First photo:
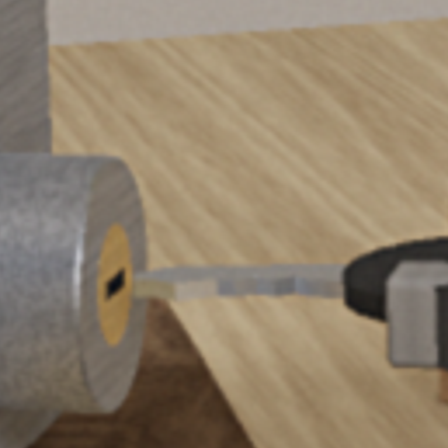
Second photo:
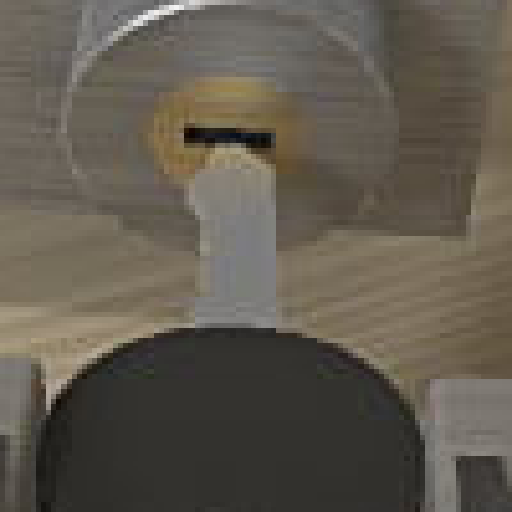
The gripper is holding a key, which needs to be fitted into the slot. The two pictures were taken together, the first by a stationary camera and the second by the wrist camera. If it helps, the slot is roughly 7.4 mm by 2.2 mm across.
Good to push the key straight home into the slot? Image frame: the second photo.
No. Swing the key's back end 2.8° left and 2.6° to the far side, pivoting on its tip. Then push it straight in.
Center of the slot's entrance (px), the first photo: (114, 284)
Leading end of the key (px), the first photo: (135, 284)
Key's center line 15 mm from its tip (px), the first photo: (274, 282)
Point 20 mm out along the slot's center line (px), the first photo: (297, 292)
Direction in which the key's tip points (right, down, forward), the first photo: [-0.94, 0.04, 0.35]
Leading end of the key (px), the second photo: (227, 155)
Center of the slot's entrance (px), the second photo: (228, 138)
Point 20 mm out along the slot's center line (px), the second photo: (217, 303)
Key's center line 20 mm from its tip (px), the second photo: (229, 316)
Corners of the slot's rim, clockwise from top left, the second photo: (184, 125), (274, 131), (272, 151), (183, 145)
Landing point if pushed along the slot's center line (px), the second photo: (229, 137)
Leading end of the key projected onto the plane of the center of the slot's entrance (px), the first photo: (114, 283)
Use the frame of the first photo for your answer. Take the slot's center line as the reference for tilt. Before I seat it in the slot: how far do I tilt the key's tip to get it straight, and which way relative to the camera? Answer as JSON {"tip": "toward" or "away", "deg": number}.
{"tip": "away", "deg": 2.0}
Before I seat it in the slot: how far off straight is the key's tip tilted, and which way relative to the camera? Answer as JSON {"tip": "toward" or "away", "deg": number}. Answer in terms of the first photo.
{"tip": "toward", "deg": 2.0}
